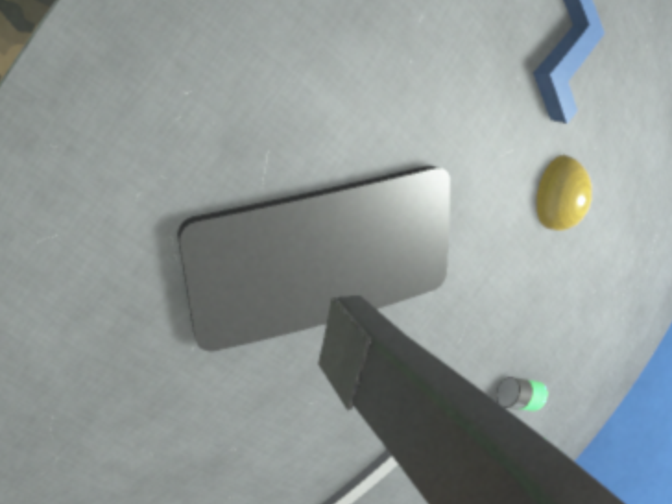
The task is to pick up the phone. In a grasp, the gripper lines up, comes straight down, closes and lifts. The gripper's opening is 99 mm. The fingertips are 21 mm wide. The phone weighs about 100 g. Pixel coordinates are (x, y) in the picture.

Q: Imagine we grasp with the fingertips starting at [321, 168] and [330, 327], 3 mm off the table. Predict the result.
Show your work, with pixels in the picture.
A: Way in: clear.
The fingers overlap it by 7 mm from their tips.
Width at the pads: 78 mm
Once gripped, the pads press on it head-on.
Weight: about 100 g
Center of mass: [329, 258], 1 mm horizontally from the middle of where it's gripped
The pads can hold that.
Answer: It's held firmly, and lifts cleanly.
